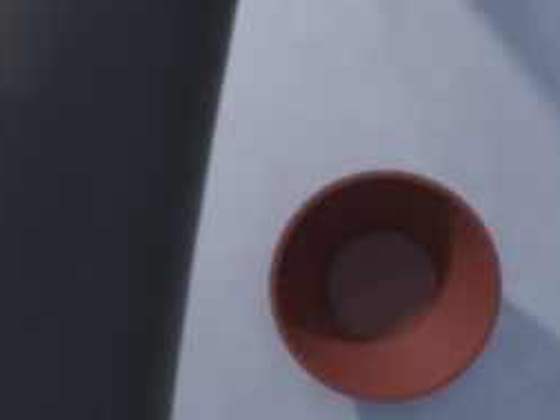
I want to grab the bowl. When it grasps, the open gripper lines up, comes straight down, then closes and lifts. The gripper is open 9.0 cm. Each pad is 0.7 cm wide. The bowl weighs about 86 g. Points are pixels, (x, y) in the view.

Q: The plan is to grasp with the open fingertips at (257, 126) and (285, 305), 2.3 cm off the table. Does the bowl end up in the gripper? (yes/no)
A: no
